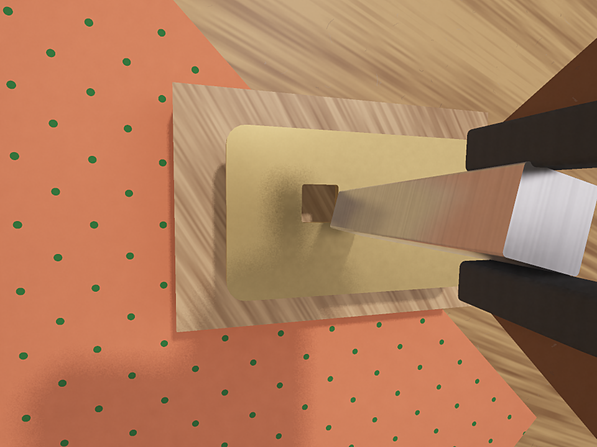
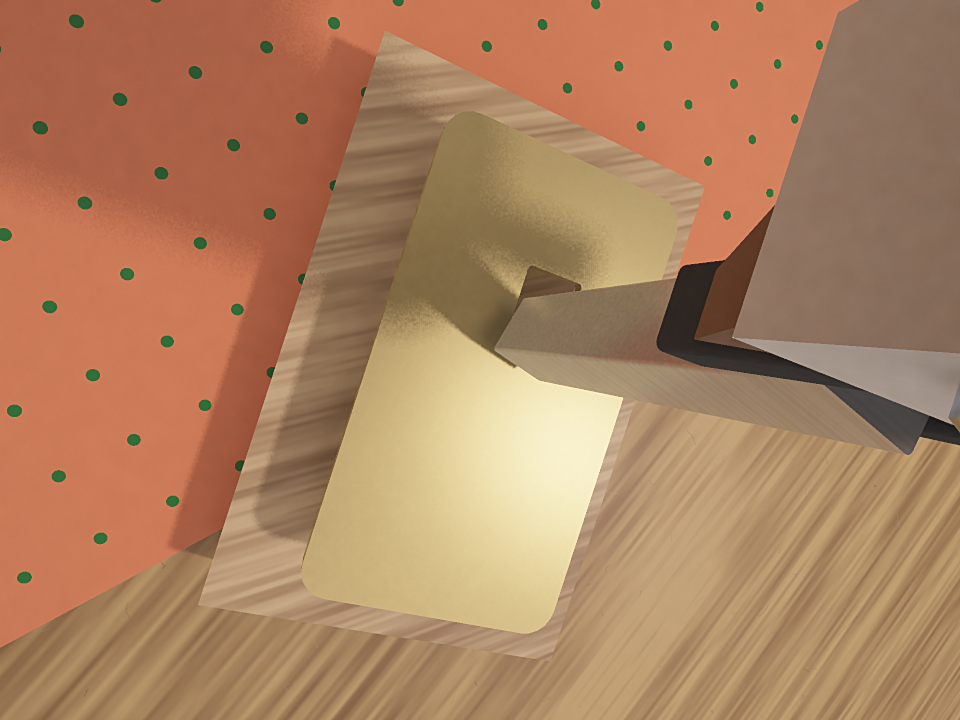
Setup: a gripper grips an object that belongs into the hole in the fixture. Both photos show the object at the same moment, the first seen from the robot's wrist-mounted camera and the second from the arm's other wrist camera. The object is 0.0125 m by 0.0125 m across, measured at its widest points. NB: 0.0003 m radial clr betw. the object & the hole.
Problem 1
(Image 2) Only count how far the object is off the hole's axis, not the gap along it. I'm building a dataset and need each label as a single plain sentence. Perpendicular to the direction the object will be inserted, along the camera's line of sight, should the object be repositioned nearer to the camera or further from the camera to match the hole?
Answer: It should be repositioned further from the camera.
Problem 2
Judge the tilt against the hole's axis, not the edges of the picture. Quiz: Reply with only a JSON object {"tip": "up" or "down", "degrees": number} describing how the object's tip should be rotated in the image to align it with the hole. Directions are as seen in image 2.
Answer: {"tip": "up", "degrees": 2}
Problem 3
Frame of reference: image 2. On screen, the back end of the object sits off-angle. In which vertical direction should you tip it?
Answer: Down
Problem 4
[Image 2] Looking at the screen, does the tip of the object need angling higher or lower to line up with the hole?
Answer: Higher
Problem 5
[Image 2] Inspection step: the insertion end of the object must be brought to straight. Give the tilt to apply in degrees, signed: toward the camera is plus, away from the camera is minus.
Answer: -3°
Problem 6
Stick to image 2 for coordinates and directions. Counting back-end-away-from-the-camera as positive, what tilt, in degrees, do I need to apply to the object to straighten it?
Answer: -3 degrees
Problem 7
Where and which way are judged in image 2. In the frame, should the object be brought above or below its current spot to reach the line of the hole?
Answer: Above
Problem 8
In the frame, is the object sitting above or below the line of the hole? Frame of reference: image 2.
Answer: Below
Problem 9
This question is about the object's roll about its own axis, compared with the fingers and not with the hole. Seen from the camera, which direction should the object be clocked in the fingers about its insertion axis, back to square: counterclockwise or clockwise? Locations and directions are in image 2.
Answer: counterclockwise
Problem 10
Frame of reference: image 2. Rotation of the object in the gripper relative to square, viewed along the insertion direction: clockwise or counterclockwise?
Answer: Clockwise
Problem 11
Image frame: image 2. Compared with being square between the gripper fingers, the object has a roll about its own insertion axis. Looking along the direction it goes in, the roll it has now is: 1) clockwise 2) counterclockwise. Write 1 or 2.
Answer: 1
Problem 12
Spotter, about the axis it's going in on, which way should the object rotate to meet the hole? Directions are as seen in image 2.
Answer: Counterclockwise
